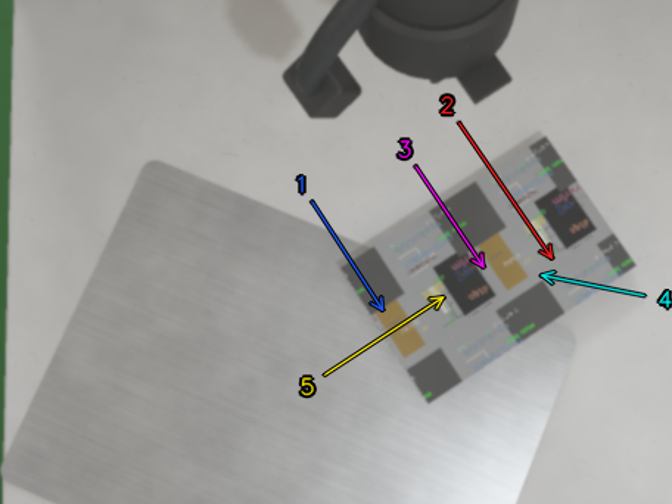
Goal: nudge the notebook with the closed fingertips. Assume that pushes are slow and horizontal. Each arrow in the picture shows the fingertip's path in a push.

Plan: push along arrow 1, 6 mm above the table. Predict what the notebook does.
It slides, and turns counterclockwise by about 20° (seen from above).

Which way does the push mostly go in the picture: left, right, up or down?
down

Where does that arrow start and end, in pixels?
From (312, 201) to (382, 310)
